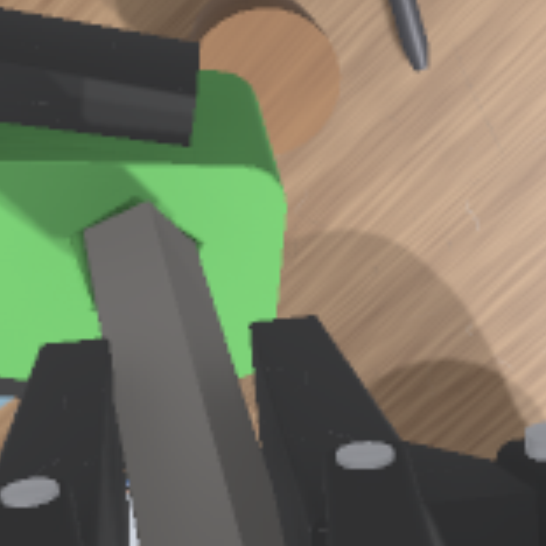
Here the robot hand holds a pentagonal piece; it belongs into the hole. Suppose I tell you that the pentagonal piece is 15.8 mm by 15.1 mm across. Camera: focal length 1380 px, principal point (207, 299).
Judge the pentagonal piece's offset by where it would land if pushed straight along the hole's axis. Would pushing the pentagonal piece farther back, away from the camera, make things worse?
No
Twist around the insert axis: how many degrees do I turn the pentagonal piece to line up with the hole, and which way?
9°, counterclockwise
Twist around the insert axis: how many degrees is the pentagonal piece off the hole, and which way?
9°, clockwise
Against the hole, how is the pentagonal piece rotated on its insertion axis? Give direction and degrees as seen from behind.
Clockwise 9°
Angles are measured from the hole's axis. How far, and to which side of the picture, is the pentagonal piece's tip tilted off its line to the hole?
5° to the left
